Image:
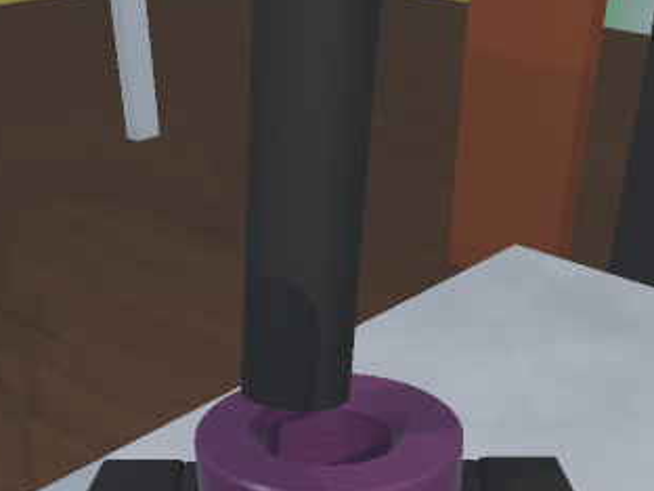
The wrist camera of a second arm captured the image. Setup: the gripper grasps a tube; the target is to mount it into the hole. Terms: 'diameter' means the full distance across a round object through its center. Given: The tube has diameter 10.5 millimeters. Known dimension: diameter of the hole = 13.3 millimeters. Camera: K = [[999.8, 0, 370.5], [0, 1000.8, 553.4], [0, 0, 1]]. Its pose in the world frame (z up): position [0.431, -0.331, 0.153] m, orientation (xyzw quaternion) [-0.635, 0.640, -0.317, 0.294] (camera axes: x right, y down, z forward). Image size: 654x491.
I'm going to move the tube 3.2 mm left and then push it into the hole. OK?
No. That move goes the wrong way. Swing the tube's rear end 5 deg left and 6 deg closer to the camera, pivoting on its leading end. Shift the tube 3.2 mm right. Then push it straight in.
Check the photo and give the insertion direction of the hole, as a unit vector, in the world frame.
[-0.08, -0.02, -1.00]
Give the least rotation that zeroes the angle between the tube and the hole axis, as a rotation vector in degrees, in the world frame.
[-5, -6, 1]
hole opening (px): (329, 426)
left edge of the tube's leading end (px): (240, 388)
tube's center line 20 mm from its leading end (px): (307, 173)
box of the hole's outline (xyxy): [262, 397, 396, 458]
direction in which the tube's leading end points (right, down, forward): [-0.09, 0.88, 0.47]
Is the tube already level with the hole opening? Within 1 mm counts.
no
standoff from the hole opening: 3.6 mm
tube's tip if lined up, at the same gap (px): (328, 392)
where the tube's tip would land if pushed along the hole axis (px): (296, 426)
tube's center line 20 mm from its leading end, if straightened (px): (286, 177)
